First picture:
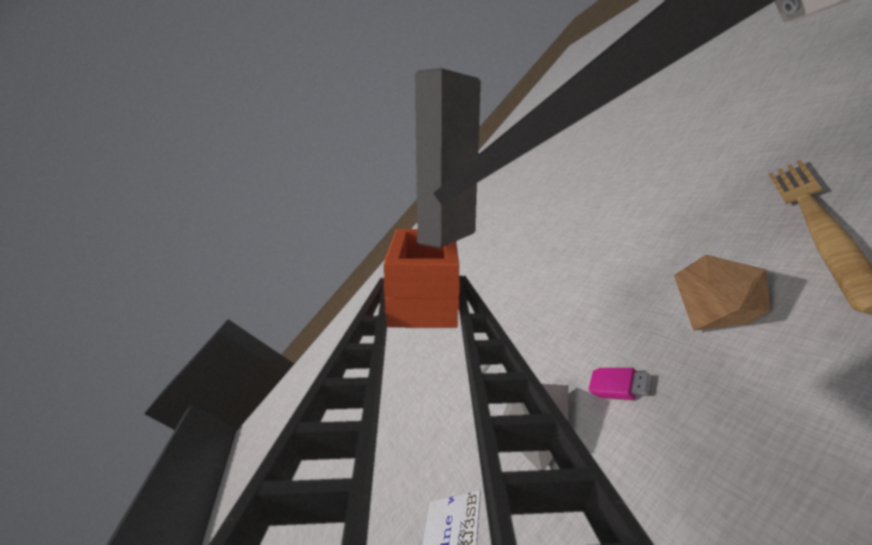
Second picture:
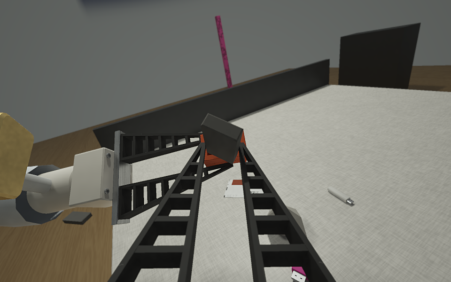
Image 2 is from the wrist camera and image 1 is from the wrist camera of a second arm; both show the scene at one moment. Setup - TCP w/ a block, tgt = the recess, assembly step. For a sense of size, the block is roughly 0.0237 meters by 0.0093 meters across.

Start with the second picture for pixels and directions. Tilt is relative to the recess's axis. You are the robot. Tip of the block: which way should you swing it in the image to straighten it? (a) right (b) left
a
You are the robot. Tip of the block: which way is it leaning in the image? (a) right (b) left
b
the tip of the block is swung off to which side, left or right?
left
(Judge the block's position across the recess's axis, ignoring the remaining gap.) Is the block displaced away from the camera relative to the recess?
No
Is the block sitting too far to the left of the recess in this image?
Yes
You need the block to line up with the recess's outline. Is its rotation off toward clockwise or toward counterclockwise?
It's off toward clockwise.
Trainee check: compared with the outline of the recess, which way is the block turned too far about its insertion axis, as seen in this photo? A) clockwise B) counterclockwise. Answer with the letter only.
A
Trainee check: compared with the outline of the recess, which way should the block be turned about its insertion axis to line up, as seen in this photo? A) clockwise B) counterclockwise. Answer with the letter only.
B
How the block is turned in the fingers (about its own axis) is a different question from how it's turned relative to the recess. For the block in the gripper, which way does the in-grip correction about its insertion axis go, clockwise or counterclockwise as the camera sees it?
counterclockwise
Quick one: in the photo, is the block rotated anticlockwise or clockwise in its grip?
It's rotated clockwise in its grip.
